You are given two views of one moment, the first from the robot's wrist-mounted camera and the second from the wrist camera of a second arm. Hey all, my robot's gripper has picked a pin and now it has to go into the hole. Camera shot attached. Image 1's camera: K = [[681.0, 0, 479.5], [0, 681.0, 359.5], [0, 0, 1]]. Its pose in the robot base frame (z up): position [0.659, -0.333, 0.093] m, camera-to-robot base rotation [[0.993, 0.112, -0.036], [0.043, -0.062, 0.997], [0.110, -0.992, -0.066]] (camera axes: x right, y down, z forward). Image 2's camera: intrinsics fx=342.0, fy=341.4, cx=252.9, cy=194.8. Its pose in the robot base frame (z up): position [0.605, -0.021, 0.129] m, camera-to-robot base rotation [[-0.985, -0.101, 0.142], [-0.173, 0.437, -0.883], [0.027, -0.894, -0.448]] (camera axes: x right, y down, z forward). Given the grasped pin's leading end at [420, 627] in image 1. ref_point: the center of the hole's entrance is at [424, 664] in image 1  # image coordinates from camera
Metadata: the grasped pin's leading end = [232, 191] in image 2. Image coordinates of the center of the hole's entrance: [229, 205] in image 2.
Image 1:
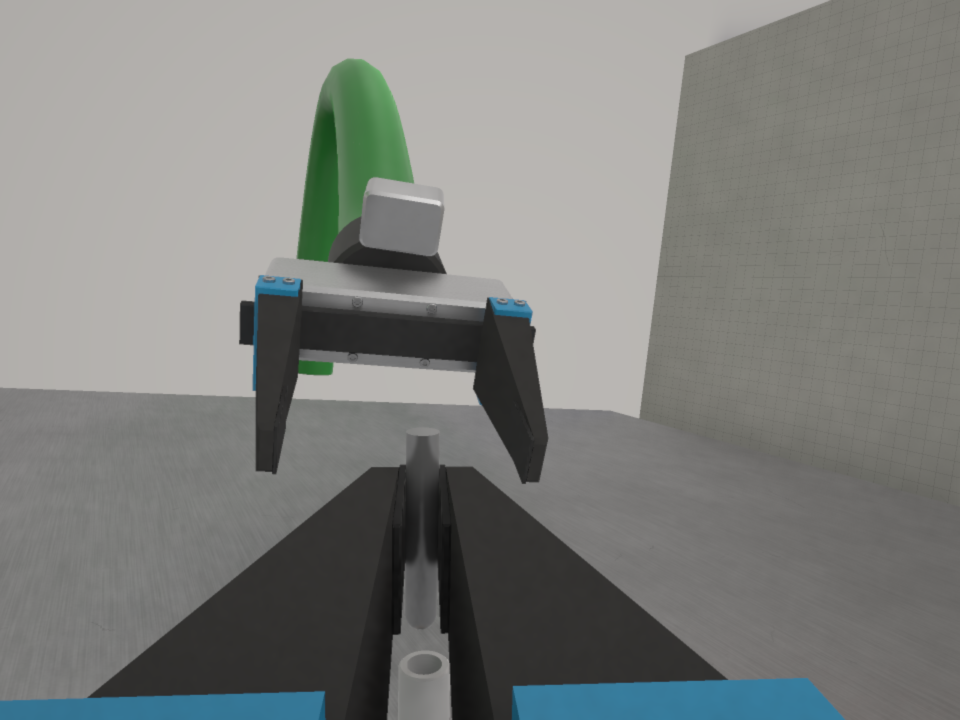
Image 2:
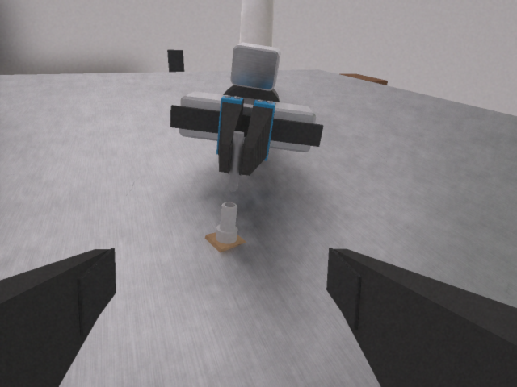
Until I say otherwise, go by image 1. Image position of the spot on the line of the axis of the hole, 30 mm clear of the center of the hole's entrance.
[426, 514]
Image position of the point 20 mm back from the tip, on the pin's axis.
[421, 525]
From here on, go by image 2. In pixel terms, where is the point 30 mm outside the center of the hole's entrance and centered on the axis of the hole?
[234, 159]
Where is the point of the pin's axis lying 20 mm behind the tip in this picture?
[236, 160]
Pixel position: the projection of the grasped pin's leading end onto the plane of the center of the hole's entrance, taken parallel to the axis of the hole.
[231, 203]
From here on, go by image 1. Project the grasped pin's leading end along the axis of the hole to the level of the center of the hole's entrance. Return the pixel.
[420, 670]
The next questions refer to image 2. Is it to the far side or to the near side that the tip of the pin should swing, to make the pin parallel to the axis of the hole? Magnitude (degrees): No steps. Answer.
0°
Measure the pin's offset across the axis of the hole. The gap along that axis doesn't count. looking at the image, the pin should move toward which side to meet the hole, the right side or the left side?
the left side
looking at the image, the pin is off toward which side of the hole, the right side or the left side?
the right side
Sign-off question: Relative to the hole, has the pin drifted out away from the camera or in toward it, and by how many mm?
Out away from the camera, 2.1 mm
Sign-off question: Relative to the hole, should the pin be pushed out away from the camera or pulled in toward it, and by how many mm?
In toward the camera, 2.1 mm
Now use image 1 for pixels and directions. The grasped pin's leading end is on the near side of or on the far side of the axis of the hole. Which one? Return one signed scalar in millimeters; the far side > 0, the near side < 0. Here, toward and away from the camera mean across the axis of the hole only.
-2.1
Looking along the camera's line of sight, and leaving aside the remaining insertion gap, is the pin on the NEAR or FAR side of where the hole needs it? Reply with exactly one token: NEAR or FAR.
NEAR
